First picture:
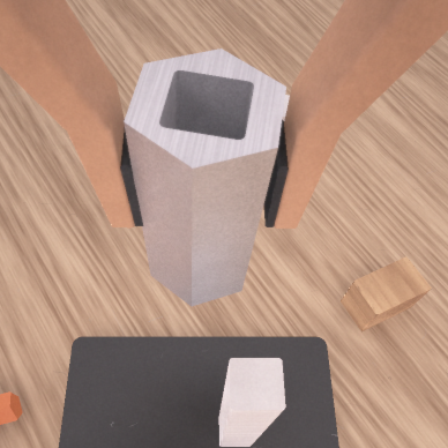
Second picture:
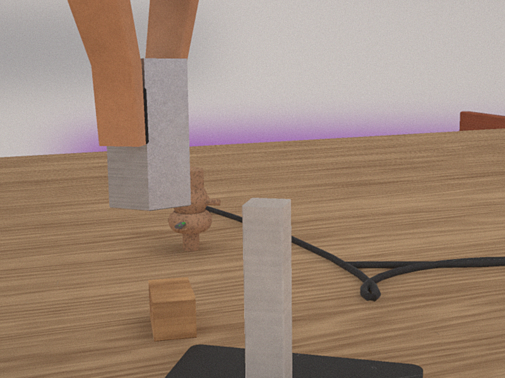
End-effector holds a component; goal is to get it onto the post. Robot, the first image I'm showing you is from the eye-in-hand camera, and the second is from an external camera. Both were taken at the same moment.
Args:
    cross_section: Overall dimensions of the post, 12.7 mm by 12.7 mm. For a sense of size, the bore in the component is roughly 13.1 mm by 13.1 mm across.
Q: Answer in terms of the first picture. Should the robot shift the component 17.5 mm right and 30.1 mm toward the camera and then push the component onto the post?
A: No. Swing the component's rear end 2.0° left, pivoting on its leading end. Roll it 9.7° counterclockwise, as seen from its rear end. Then make that move, and slide it straight on.
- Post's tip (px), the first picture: (256, 383)
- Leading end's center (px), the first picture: (200, 261)
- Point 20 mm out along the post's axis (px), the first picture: (270, 352)
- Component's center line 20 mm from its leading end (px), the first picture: (203, 206)
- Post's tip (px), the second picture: (266, 202)
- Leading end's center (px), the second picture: (151, 202)
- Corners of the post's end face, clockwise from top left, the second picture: (241, 206), (252, 197), (291, 199), (282, 208)
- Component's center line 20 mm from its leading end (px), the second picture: (149, 135)
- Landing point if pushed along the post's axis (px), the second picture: (151, 208)
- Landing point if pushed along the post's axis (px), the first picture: (200, 265)

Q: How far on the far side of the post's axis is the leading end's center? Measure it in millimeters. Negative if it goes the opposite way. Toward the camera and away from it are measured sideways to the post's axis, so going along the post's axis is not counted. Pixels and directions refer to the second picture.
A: -2.4

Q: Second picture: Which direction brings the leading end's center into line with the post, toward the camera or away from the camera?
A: Away
